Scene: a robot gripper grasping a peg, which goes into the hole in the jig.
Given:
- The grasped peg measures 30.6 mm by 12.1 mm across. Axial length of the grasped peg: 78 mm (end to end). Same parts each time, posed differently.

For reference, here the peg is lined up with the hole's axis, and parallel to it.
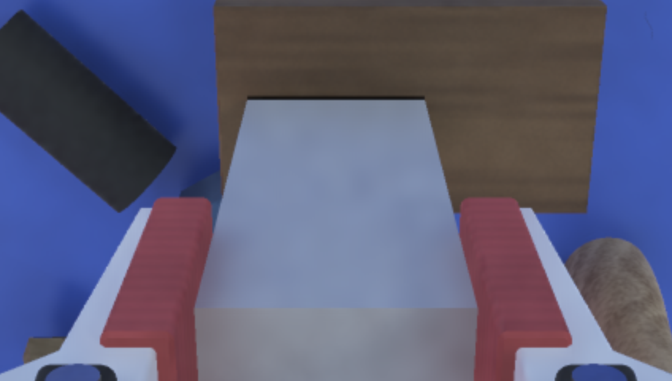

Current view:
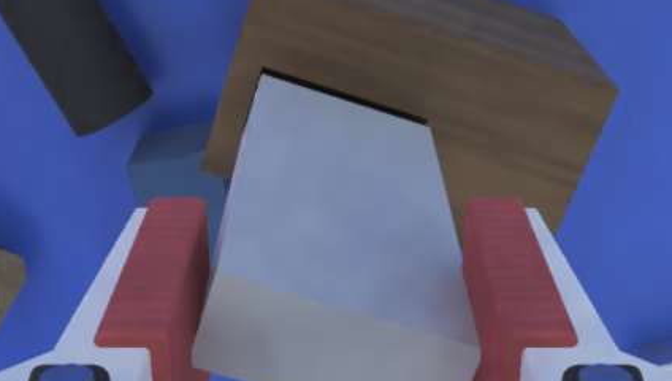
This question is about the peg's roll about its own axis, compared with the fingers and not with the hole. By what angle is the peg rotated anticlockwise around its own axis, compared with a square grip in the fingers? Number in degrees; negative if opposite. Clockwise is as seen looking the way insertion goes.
-18
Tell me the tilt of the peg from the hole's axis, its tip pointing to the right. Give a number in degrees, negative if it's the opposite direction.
0
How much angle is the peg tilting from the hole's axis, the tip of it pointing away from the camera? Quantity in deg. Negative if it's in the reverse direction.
0

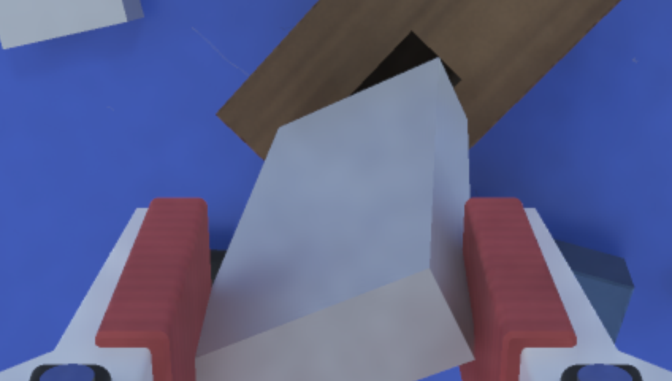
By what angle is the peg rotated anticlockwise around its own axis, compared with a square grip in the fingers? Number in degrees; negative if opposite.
26
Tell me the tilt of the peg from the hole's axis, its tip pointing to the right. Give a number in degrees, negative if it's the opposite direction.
-3
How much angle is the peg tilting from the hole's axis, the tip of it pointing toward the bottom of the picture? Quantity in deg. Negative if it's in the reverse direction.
-10

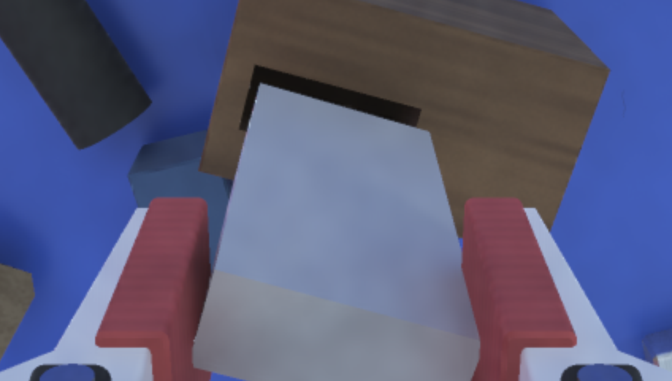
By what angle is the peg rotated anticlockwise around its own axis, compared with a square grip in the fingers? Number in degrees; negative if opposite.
-17
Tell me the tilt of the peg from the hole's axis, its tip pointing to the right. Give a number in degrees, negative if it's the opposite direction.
0
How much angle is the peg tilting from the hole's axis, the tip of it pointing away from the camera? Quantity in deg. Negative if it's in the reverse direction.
0

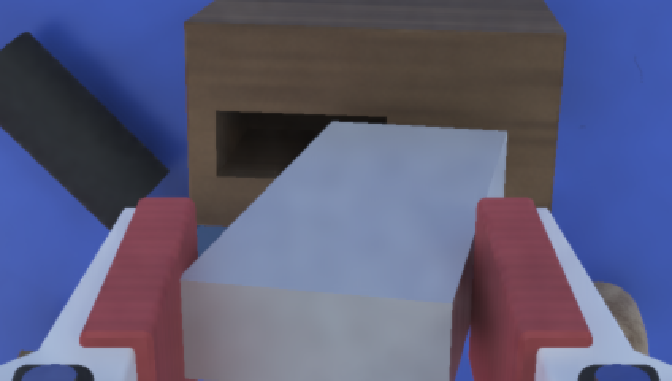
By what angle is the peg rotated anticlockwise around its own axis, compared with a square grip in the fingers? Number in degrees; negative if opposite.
0
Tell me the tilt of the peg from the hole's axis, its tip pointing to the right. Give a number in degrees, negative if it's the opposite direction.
8

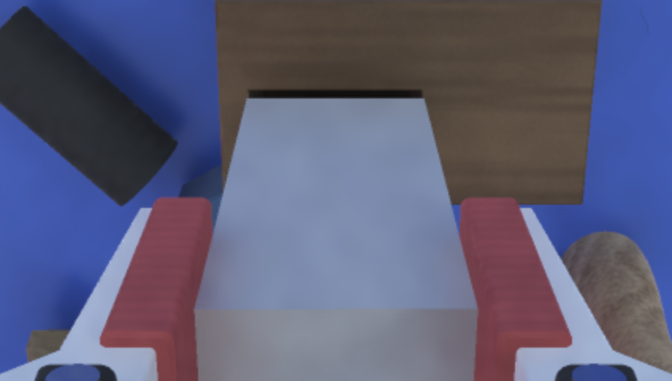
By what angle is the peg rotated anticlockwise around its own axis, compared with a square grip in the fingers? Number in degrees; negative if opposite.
0
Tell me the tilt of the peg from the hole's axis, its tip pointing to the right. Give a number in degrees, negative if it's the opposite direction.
0
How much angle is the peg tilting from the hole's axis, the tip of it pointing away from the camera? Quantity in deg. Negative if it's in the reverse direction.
0

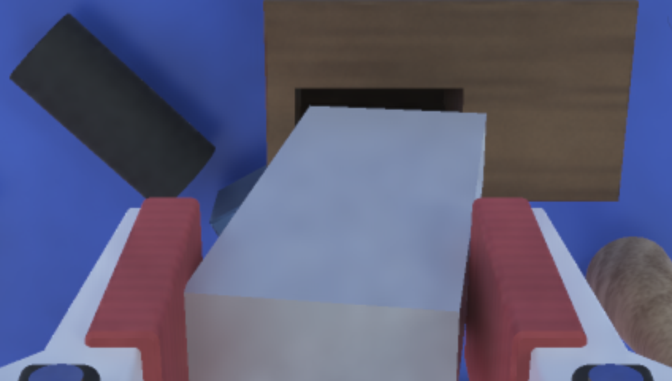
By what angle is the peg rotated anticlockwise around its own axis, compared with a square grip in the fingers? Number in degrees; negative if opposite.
0
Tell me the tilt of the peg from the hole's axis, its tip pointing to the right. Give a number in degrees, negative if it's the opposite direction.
9
